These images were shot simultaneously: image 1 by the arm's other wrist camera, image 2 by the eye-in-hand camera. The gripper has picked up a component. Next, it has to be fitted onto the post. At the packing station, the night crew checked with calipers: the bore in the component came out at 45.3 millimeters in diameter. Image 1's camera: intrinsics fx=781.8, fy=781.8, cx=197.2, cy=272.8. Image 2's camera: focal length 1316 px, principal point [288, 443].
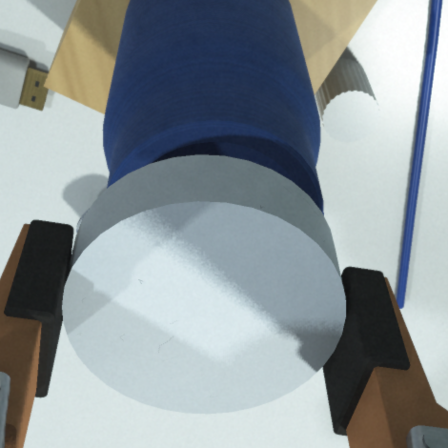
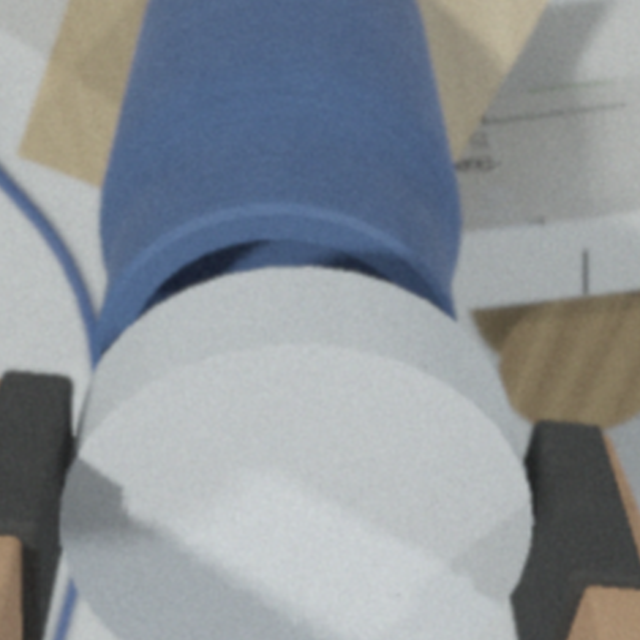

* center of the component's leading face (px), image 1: [204, 268]
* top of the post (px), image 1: [213, 222]
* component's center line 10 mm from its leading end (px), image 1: [203, 303]
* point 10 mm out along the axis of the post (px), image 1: [214, 252]
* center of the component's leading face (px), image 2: [294, 455]
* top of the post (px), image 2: [277, 372]
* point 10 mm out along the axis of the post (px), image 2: [277, 422]
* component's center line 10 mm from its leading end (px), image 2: [295, 514]
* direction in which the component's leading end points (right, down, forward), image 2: [0.00, -0.61, 0.79]
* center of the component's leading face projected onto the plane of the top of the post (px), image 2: [294, 374]
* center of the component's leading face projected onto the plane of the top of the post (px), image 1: [203, 220]
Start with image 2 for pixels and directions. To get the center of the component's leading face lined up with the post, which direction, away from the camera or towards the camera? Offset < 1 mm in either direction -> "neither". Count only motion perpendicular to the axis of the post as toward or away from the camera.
neither
